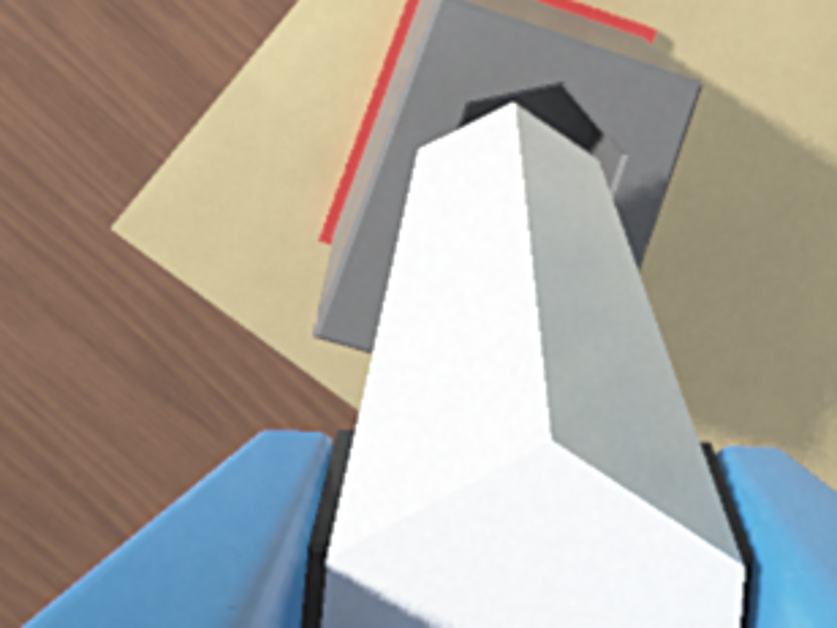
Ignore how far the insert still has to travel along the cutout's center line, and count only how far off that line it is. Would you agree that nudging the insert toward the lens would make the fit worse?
Yes

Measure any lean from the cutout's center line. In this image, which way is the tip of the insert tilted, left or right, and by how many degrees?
Right, 4 degrees

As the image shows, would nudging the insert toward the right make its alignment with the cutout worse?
No

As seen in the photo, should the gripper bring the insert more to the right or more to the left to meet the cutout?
It should bring it more to the right.

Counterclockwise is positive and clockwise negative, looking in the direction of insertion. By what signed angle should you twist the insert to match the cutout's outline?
-15°

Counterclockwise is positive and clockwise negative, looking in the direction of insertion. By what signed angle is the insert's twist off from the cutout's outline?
+15°
